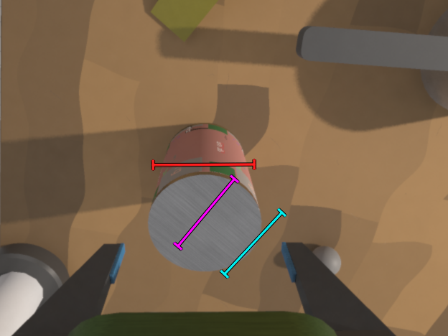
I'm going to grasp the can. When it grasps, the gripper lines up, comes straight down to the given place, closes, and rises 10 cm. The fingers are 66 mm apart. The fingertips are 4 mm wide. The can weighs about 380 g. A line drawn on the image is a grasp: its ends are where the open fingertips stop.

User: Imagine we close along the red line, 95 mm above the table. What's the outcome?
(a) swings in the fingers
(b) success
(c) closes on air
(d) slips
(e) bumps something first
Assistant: d
